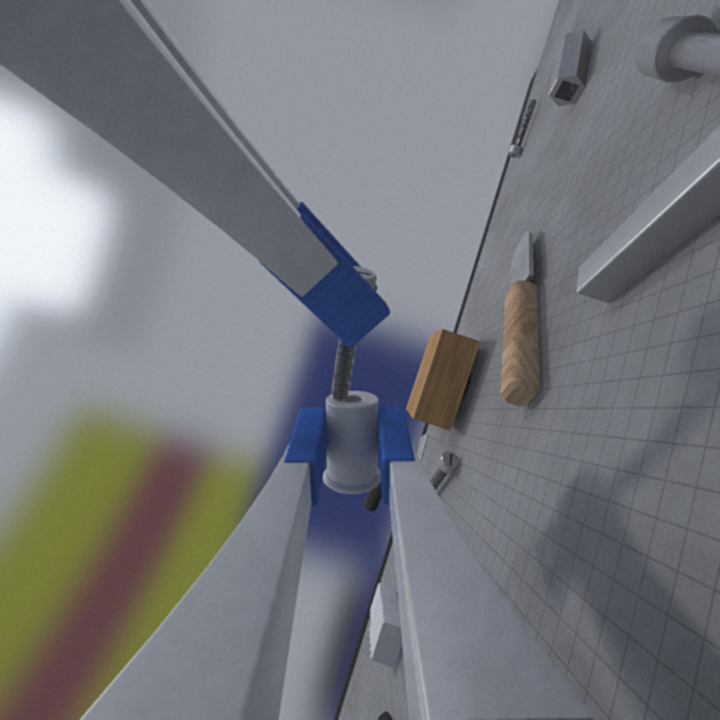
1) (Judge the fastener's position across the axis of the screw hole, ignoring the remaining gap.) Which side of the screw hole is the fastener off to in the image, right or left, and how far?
Left, 4 mm

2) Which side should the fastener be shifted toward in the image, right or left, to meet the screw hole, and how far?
Right, 4 mm

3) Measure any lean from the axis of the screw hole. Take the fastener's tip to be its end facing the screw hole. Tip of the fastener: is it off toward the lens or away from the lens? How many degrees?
Away from the lens, 18°

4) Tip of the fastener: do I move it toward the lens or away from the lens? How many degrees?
Toward the lens, 18°

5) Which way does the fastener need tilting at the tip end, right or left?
Right

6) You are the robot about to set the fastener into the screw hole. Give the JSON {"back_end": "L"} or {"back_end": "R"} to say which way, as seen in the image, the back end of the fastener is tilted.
{"back_end": "R"}

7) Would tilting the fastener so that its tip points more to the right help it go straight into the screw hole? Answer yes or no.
yes
